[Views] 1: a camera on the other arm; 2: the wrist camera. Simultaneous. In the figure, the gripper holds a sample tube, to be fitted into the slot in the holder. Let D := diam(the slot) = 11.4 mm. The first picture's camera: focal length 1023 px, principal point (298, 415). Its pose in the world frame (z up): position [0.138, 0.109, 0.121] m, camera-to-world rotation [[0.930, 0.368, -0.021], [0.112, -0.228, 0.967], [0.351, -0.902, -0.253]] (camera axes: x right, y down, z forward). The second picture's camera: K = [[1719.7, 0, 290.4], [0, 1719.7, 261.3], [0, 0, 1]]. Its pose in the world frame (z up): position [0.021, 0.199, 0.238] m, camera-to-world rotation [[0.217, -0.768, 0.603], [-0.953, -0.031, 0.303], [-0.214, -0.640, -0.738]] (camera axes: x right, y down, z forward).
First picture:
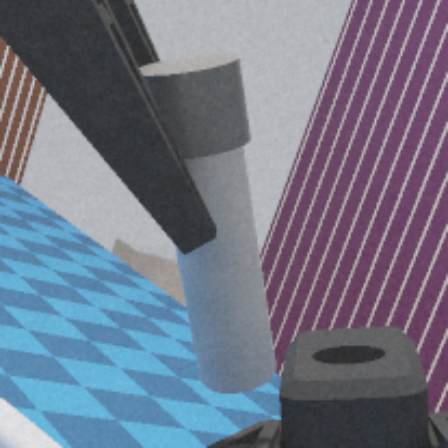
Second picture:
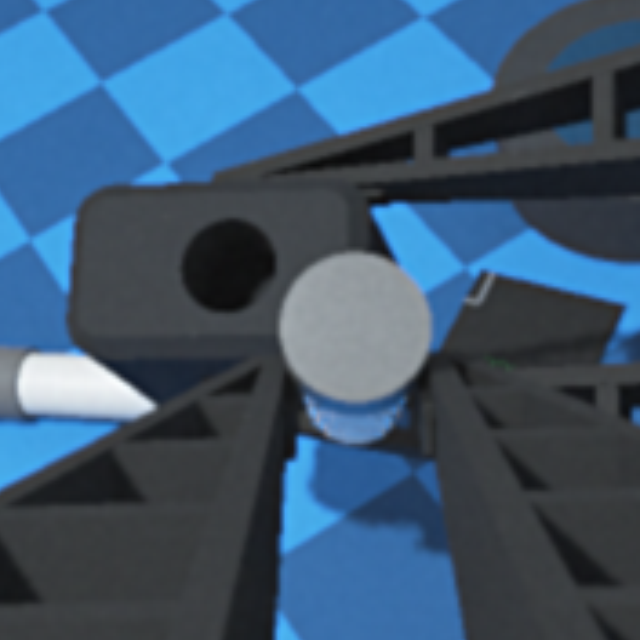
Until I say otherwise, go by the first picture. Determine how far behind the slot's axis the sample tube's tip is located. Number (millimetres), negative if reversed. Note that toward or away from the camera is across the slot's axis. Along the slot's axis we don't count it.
-14.8
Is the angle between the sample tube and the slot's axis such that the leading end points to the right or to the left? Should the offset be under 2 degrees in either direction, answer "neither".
right
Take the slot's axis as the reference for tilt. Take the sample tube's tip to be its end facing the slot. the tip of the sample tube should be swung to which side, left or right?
left
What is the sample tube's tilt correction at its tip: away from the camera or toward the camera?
The tip needs 10° toward the camera.
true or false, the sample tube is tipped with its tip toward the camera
false
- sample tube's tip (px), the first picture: (238, 377)
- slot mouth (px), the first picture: (348, 354)
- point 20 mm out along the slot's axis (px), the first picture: (342, 223)
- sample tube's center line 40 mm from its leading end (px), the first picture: (189, 83)
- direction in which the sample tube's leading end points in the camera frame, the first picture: [0.12, 0.88, 0.46]
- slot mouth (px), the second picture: (228, 265)
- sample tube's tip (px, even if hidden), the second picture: (355, 395)
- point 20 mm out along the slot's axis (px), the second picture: (183, 213)
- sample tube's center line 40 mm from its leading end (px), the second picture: (355, 331)
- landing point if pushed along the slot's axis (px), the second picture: (357, 398)
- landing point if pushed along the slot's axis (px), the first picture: (239, 387)
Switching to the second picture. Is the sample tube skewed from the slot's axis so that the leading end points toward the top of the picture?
yes
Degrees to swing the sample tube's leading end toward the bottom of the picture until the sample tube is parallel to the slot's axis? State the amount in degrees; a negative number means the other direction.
4
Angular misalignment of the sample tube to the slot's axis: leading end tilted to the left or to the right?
left
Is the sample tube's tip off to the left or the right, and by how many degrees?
The left, 10°
